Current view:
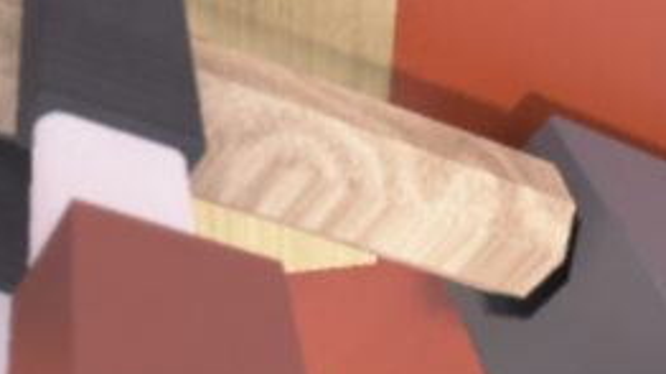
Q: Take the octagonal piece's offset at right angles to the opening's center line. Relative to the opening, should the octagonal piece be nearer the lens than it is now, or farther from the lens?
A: Farther
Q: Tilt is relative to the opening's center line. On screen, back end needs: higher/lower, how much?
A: Higher, 2°
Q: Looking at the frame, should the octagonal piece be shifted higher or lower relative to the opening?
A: Lower
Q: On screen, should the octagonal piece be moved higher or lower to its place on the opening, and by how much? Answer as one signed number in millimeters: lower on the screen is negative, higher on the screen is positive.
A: -3.4 mm
